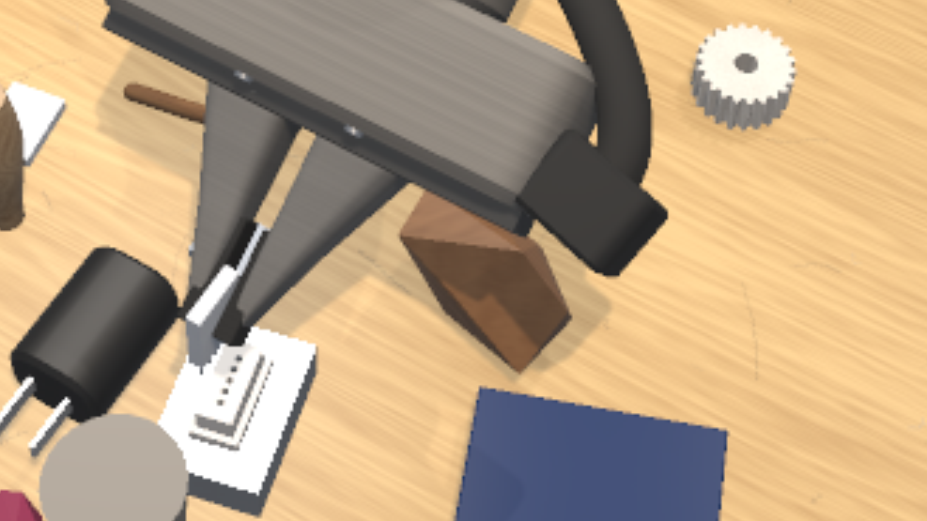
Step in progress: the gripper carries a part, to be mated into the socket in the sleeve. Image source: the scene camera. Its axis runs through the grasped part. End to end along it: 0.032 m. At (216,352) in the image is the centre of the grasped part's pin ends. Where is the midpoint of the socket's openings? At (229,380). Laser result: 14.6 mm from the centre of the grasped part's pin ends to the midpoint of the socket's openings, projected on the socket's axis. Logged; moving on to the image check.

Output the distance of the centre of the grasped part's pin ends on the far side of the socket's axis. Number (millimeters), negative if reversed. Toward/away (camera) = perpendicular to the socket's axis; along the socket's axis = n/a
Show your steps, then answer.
Tip at (216,352), socket at (229,380)
Gap along the axis ≈ 14.6 mm
Pushed straight in, it lands at (218,378)
Its miss has a component of 3.3 px away from the camera
Scale that way ≈ 3.26 px/mm
Offset = 3.3 / 3.26 = 1.0 mm
Answer: 1.0
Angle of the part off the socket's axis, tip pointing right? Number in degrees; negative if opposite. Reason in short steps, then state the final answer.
Tip at (216,352)
30 mm back along its center line: (212,298)
If it were straight, that would be at (210,297)
The difference has a component of 2.7 px right
At about 3.87 px/mm, that's 2.7 / 3.87 = 0.7 mm
Its upper end leans asin(0.7 / 30) = 1° that way, so its tip points left
Answer: -1
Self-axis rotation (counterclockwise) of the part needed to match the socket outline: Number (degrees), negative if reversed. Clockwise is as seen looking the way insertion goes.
13
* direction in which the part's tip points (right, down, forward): [-0.05, 0.63, 0.78]
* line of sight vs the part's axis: 28°
